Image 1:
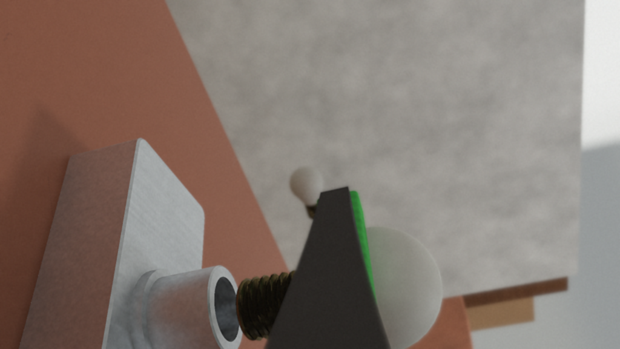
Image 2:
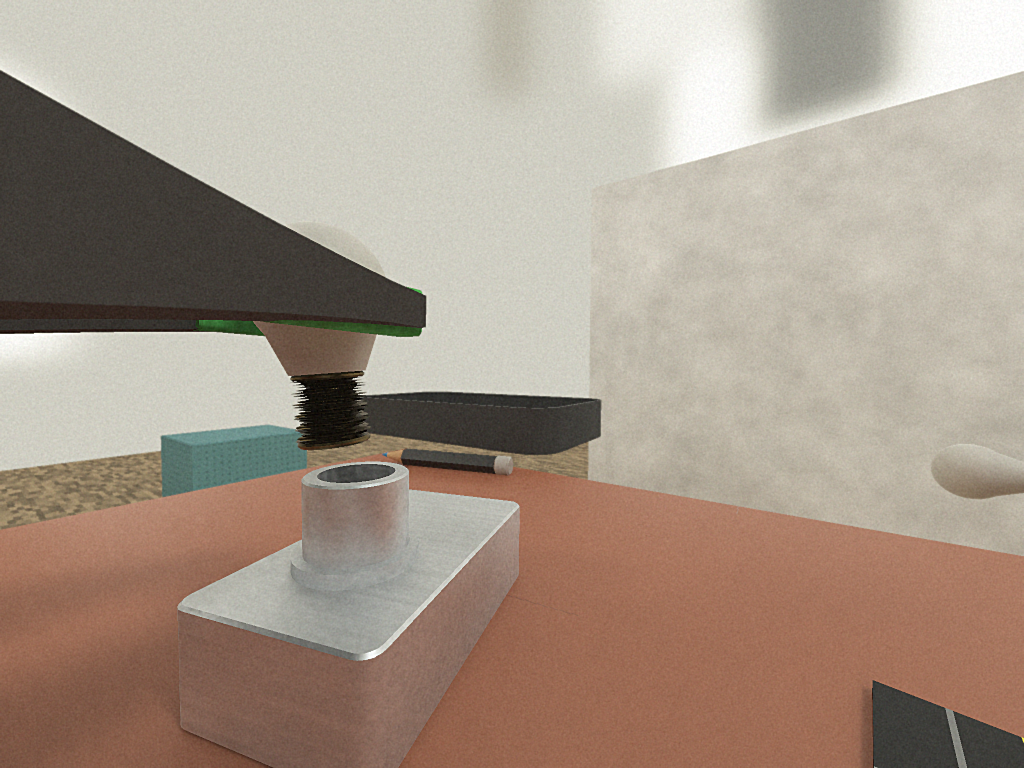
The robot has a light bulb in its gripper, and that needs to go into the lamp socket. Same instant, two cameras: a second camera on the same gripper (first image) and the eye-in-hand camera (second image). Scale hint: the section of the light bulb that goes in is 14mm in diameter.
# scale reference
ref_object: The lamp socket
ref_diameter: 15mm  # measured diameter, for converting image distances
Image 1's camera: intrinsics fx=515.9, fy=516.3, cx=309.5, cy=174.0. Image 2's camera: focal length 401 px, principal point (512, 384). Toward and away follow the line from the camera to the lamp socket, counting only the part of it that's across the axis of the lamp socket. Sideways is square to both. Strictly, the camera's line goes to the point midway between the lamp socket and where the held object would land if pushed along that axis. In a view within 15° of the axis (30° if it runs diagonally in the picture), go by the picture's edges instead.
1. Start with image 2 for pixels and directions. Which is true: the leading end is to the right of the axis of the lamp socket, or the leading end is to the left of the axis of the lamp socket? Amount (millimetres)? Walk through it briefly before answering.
Leading end at (335, 442), lamp socket at (357, 472)
Gap along the axis ≈ 6.4 mm
Pushed straight in, it lands at (335, 474)
Its miss has a component of 21.8 px to the left
Scale that way ≈ 5.35 px/mm
Offset = 21.8 / 5.35 = 4.1 mm
Answer: 4.1 mm left
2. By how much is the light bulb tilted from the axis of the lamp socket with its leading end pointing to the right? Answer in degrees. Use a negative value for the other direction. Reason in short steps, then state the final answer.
Leading end at (335, 442)
30 mm back along its center line: (320, 291)
If it were straight, that would be at (333, 292)
The difference has a component of 13.9 px to the left
At about 5.6 px/mm, that's 13.9 / 5.6 = 2.5 mm
Its tail end leans asin(2.5 / 30) = 5° that way, so its leading end points to the right
Answer: 5
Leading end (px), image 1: (248, 309)
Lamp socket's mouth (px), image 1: (227, 308)
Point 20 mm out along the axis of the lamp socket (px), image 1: (309, 293)
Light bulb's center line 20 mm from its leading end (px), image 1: (333, 295)
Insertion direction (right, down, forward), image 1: [-0.96, 0.22, 0.17]
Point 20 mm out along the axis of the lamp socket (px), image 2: (356, 374)
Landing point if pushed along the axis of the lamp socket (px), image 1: (221, 314)
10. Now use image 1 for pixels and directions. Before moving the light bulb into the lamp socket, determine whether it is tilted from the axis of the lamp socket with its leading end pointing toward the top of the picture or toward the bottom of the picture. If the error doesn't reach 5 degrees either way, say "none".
none
